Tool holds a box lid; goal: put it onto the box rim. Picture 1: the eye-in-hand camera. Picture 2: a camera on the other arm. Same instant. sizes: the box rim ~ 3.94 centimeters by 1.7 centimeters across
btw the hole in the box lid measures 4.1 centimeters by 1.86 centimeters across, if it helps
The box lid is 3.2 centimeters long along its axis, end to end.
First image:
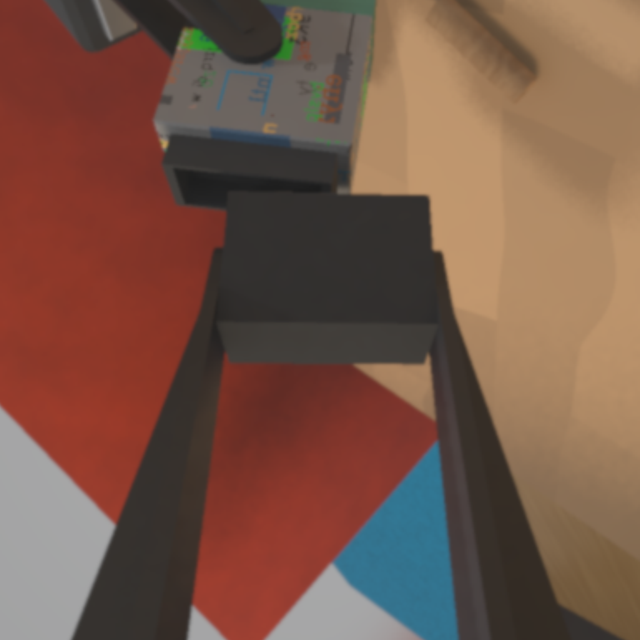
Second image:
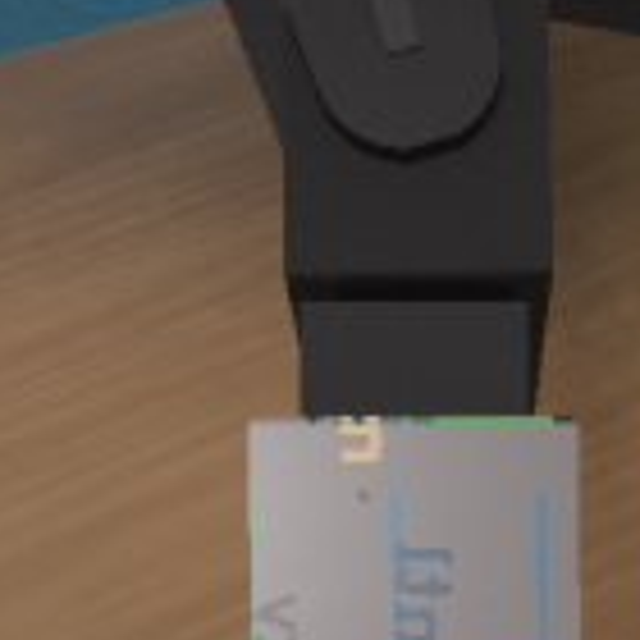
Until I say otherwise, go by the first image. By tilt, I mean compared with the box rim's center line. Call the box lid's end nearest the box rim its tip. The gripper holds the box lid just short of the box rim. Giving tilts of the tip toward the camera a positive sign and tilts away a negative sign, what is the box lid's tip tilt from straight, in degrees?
-2°

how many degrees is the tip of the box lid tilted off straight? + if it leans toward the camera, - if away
-2°

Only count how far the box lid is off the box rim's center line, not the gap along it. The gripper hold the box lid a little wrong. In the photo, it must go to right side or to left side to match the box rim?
Left side

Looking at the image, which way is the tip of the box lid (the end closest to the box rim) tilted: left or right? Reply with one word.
left

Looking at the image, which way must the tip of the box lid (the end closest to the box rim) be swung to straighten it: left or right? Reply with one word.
right
